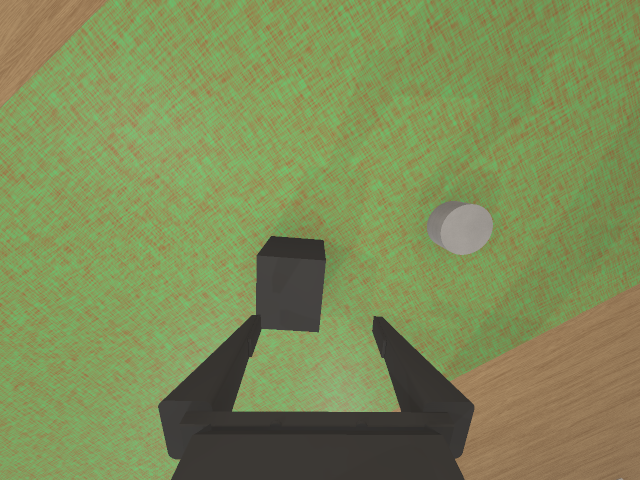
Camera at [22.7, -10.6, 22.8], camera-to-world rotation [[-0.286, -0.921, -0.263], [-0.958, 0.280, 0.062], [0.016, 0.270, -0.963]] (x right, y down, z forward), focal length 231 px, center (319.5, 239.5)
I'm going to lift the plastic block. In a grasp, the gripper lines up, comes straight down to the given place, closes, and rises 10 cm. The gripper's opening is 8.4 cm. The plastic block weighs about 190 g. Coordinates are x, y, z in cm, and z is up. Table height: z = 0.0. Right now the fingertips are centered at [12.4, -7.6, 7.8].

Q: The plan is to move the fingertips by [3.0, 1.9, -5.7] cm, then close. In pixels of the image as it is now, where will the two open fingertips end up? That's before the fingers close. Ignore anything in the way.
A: [245, 264] and [332, 266]

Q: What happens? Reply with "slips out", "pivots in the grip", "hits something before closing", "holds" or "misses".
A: holds

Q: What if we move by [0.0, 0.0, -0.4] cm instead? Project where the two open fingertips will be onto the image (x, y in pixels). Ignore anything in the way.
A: [262, 318] and [371, 320]

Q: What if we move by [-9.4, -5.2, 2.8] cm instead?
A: [365, 435] and [479, 435]

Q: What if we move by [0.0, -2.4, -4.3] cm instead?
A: [295, 287] and [386, 288]

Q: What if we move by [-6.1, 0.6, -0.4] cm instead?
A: [281, 381] and [381, 382]

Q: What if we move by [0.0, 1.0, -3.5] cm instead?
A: [260, 300] and [353, 302]

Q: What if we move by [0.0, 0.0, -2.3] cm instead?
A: [267, 305] and [366, 306]

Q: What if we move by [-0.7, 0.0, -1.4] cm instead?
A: [267, 318] and [370, 319]

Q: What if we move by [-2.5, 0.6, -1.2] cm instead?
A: [268, 340] and [369, 341]
